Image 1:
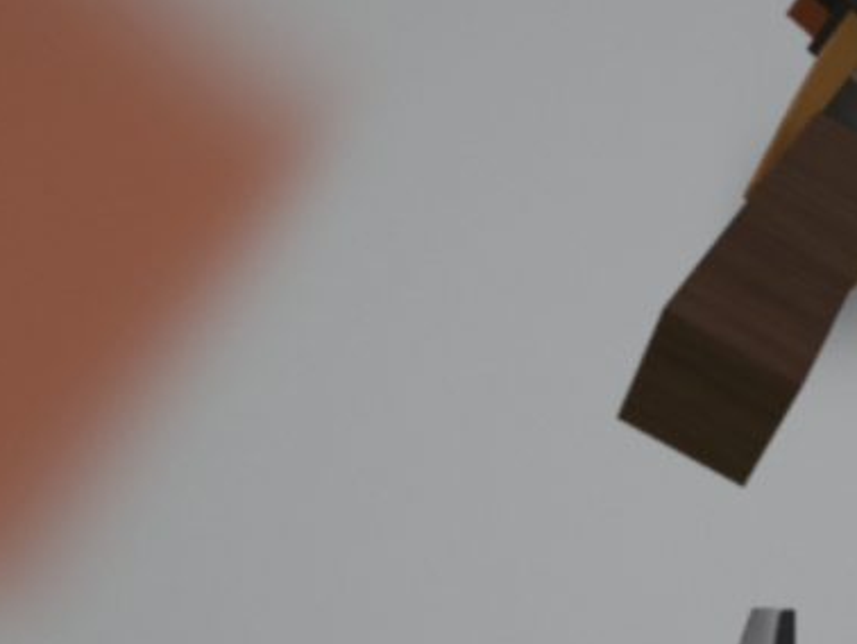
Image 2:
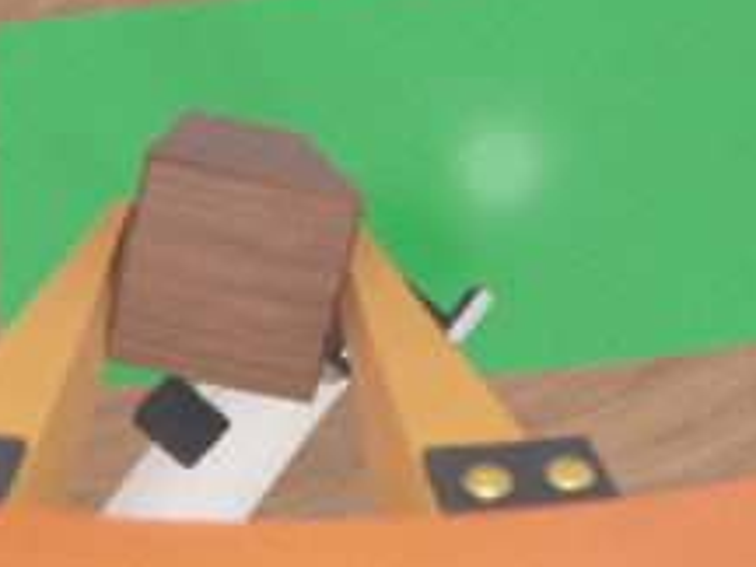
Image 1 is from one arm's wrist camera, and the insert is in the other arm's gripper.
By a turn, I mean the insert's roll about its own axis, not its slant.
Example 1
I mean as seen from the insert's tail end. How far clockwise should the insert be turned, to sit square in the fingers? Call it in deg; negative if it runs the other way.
-12
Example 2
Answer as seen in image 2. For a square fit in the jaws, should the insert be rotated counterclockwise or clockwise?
Counterclockwise
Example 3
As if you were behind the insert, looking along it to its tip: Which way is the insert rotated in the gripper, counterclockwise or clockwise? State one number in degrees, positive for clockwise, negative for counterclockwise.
+12
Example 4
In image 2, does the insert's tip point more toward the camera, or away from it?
Away
